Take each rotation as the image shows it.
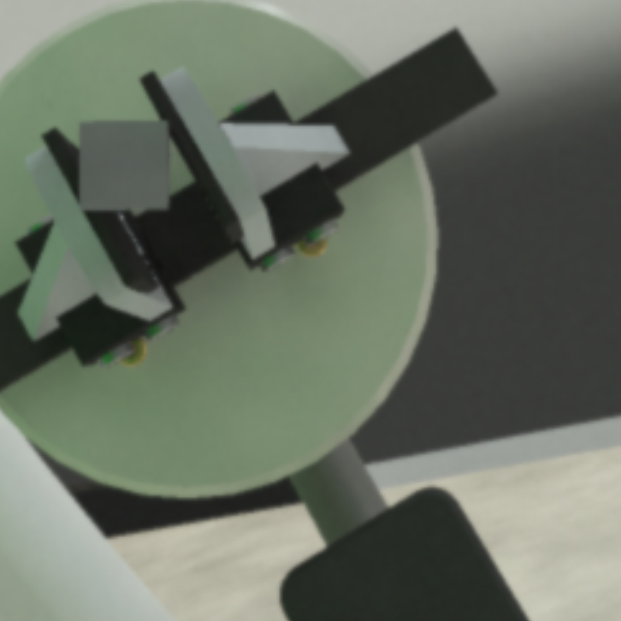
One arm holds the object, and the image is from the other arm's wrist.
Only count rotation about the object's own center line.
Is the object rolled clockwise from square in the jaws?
Yes
